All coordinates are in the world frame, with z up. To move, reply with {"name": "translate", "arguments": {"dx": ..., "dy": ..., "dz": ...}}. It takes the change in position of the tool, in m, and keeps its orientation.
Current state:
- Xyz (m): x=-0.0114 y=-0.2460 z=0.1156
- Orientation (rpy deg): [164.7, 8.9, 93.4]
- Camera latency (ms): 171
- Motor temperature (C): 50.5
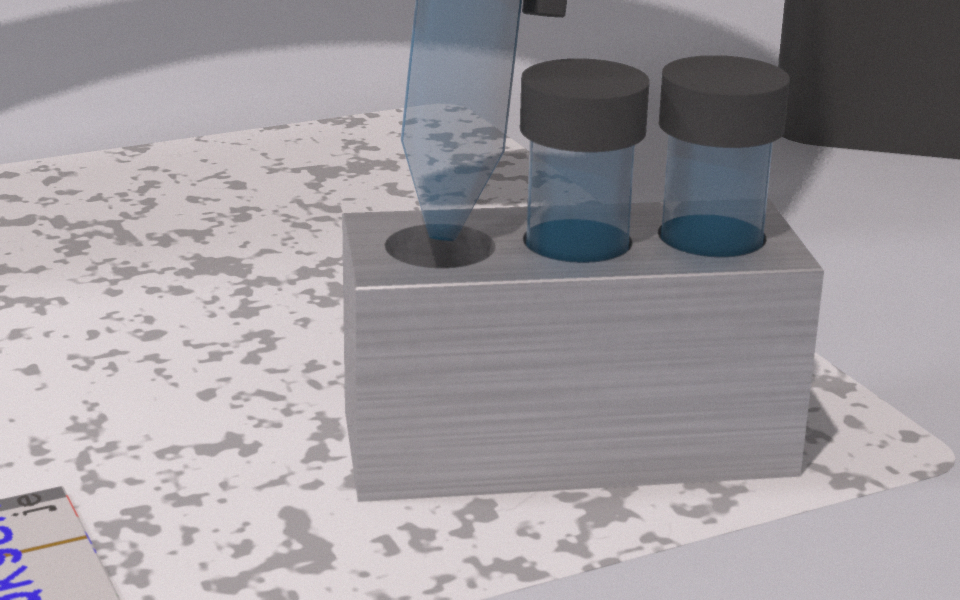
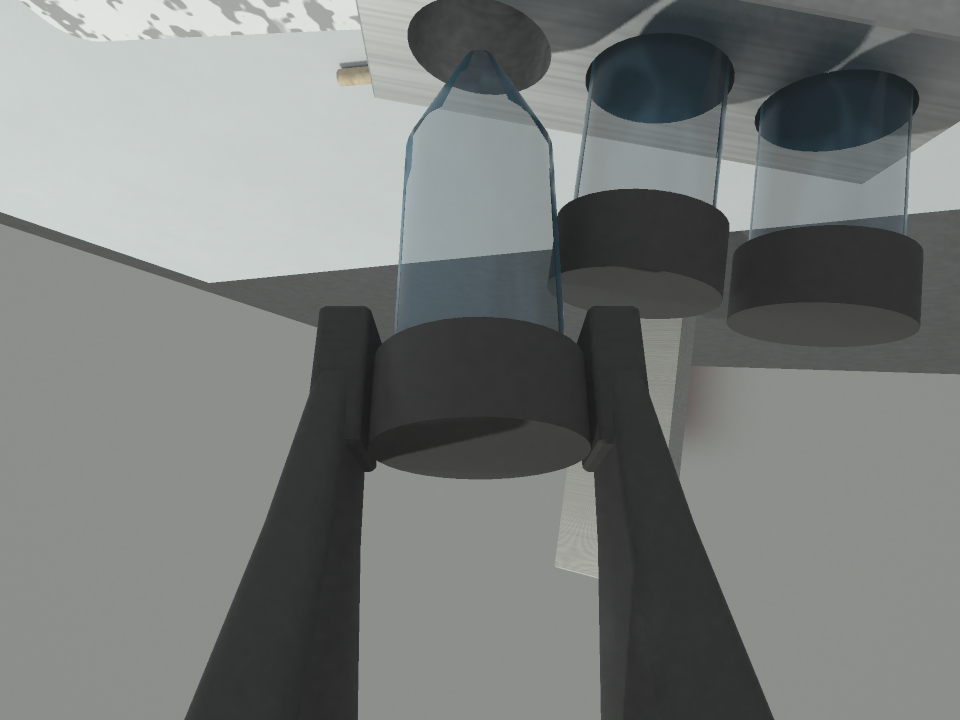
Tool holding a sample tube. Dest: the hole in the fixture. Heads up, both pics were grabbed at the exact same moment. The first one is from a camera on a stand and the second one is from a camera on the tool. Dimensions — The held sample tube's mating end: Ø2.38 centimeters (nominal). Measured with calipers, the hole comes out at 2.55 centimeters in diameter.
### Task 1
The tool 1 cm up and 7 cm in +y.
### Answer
{"name": "translate", "arguments": {"dx": 0.0000, "dy": 0.0700, "dz": 0.0100}}
